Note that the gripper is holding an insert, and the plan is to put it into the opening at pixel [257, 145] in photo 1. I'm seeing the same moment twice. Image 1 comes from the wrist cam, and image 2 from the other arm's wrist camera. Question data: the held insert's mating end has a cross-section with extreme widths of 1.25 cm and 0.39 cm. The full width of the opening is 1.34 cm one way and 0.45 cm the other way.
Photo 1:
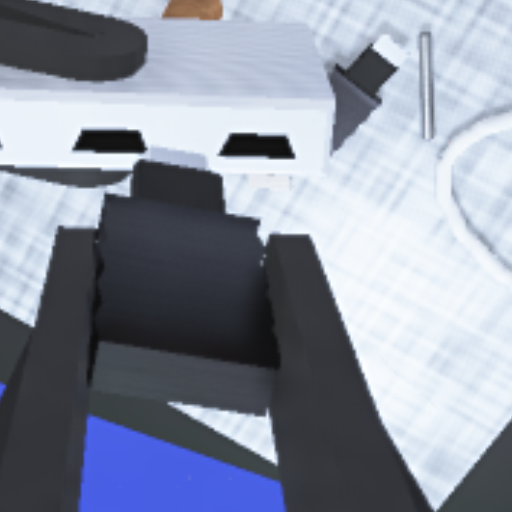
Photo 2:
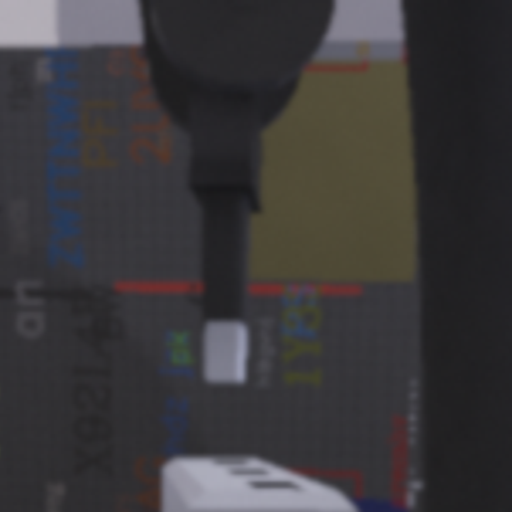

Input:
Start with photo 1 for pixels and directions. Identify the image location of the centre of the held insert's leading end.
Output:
(175, 160)

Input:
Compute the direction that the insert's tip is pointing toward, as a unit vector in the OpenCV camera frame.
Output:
[0.01, -0.40, 0.92]

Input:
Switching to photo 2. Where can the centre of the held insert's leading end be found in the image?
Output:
(225, 381)

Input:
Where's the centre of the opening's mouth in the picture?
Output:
(230, 462)

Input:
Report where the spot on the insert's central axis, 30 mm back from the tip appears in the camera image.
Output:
(228, 131)

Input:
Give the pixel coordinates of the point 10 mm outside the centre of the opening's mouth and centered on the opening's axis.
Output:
(231, 385)

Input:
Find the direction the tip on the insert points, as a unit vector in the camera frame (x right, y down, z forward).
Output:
[-0.01, 1.00, -0.06]

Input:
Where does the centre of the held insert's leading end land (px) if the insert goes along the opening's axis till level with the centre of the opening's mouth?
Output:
(224, 467)

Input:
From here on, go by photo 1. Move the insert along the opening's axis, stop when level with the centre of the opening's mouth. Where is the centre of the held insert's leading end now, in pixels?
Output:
(174, 133)

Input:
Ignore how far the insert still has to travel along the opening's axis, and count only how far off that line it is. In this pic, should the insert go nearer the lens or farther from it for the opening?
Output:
Farther

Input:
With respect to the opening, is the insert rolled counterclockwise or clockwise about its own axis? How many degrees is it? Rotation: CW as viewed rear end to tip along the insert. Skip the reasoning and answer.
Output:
Clockwise, 9°

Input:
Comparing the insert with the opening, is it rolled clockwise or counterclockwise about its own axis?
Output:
Clockwise
